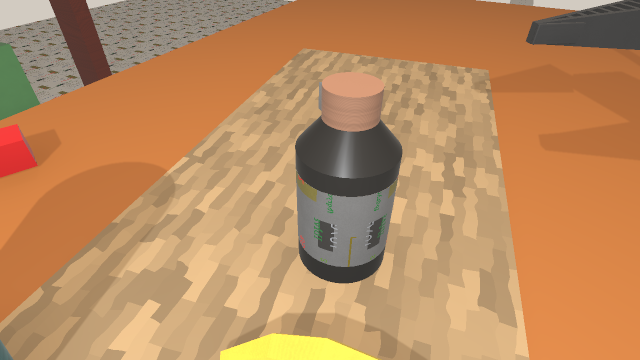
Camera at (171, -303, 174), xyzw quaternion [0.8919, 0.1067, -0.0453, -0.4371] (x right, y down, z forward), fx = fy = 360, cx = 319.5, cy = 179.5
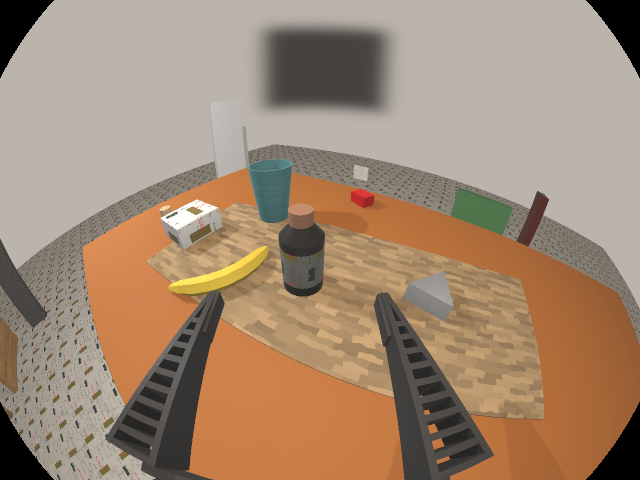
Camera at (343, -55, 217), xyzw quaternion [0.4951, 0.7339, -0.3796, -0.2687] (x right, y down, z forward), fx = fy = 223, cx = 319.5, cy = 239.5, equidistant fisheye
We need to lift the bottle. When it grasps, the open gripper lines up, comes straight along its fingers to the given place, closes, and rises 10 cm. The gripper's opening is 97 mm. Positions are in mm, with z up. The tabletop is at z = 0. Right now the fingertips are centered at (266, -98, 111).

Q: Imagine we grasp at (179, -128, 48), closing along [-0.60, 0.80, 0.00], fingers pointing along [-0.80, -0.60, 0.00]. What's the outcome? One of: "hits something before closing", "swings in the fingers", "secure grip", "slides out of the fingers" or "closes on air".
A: closes on air
